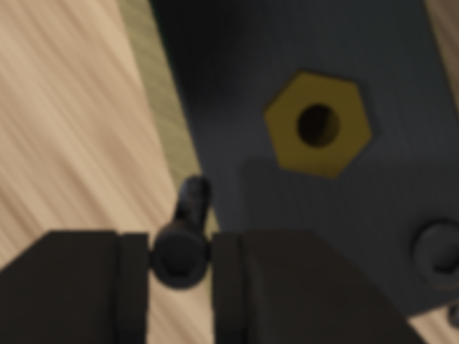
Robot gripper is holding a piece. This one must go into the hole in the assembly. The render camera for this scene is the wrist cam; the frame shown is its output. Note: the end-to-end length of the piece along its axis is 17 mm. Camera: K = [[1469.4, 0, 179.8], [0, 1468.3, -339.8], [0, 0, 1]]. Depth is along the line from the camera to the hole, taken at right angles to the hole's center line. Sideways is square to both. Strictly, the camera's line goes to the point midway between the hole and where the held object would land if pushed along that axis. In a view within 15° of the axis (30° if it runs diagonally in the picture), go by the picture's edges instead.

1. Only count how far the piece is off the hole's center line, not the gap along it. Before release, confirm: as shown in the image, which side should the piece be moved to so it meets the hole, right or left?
Right
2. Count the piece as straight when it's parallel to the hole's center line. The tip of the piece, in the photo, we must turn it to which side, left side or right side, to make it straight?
left
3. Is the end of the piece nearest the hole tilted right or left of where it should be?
right
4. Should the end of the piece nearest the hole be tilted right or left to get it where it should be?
left
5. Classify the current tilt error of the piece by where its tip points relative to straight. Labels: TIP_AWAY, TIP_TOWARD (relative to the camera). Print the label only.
TIP_AWAY
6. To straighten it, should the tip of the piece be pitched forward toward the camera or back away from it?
The tip should be pitched forward toward the camera.
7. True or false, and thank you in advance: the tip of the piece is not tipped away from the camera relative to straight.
False
